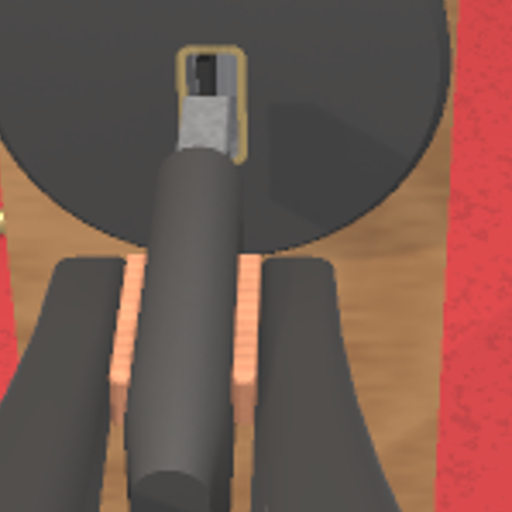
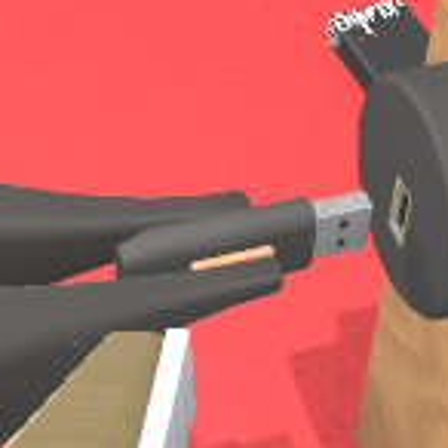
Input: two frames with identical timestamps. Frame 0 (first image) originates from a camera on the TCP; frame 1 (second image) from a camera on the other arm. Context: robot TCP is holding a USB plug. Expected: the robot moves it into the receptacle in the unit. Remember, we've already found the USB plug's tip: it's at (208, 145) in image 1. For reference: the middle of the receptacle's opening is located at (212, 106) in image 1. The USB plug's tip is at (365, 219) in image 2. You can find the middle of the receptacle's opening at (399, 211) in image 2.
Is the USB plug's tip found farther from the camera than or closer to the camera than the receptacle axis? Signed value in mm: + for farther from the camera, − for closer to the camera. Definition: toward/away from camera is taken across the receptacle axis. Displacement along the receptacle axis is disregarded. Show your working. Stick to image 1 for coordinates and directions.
Image 1: tip at (208, 145), receptacle at (212, 106)
Image 2: tip at (365, 219), receptacle at (399, 211)
Let g be the gap along the axis, d the offset away from image 1's camera, and s the offset to the right in image 1
s ≈ -0.1 mm
In image 1 it looks 3.9 mm out along the axis: 0.54 g + 0.84 d = 3.9
In image 2 it looks 6.7 mm out along the axis: 0.94 g + 0.29 d - 0.2 s = 6.7
Solving: g = 7.1 mm, d = 0.1 mm
=> 0.1
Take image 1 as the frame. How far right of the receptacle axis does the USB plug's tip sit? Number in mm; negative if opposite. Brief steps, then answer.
Tip at (208, 145), receptacle at (212, 106)
Gap along the axis ≈ 7.1 mm
Pushed straight in, it lands at (211, 106)
Its miss has a component of 0.5 px left
Scale that way ≈ 9.78 px/mm
Offset = 0.5 / 9.78 = 0.1 mm
=> -0.1
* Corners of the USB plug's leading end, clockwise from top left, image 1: (183, 94), (229, 94), (232, 195), (187, 195)
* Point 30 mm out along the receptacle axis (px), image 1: (195, 296)
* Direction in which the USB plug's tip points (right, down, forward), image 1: [0.00, -0.46, 0.89]
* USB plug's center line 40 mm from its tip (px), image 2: (167, 263)
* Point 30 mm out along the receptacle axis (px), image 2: (254, 244)
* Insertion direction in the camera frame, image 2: [0.94, -0.22, 0.26]
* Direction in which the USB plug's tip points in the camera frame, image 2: [0.94, -0.22, 0.26]
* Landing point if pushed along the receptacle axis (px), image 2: (399, 211)
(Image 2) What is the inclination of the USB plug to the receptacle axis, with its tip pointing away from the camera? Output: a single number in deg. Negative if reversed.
0
